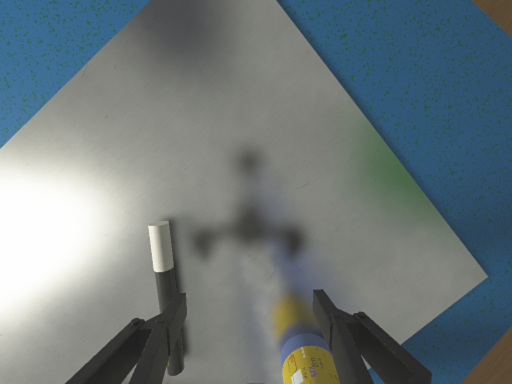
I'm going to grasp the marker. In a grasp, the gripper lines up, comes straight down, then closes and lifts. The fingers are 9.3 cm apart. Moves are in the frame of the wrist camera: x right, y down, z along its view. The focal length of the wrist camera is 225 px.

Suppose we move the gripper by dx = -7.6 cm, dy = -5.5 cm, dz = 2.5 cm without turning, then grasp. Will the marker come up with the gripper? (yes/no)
yes

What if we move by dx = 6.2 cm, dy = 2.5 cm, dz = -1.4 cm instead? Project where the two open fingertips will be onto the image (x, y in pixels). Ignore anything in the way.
(272, 351) and (408, 346)

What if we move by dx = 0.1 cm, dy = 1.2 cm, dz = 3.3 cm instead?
(199, 299) and (304, 296)
